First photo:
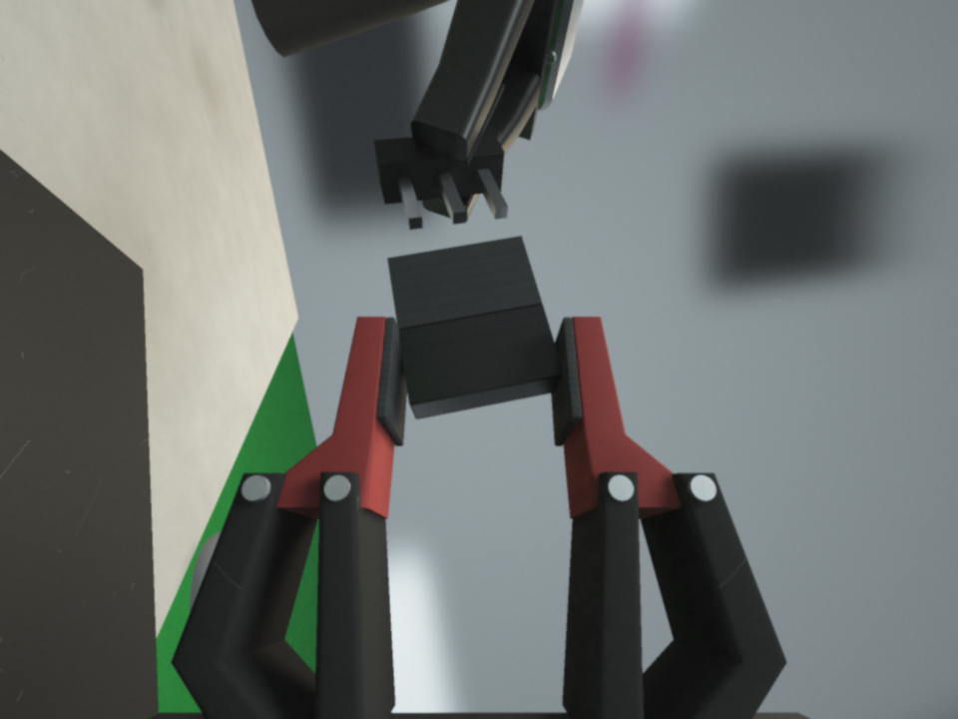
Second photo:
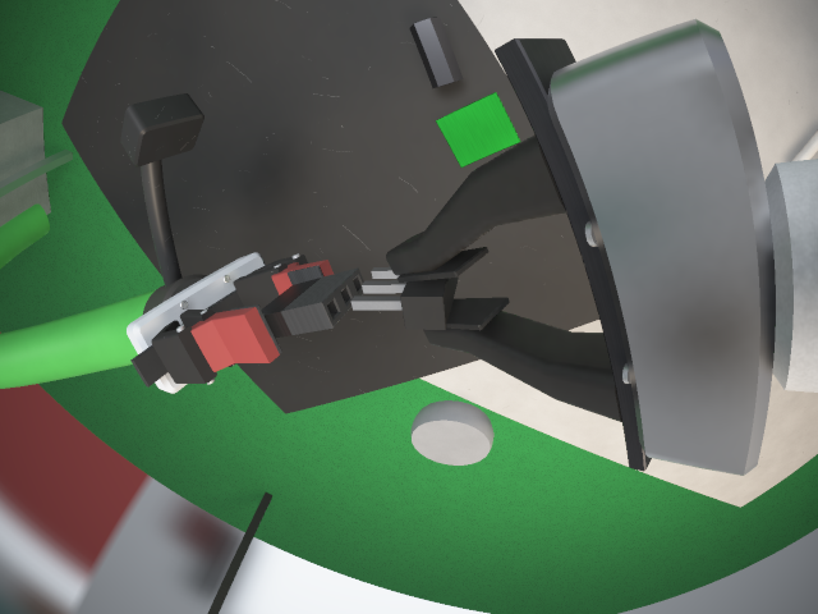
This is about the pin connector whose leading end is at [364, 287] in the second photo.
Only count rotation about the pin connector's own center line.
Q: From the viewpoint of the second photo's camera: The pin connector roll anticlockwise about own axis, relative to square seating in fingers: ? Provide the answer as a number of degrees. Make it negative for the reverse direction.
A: 6
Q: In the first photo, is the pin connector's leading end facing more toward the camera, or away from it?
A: toward
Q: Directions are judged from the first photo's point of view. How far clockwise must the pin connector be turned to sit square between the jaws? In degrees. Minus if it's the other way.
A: -6
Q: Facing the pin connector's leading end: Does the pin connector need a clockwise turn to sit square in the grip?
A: no
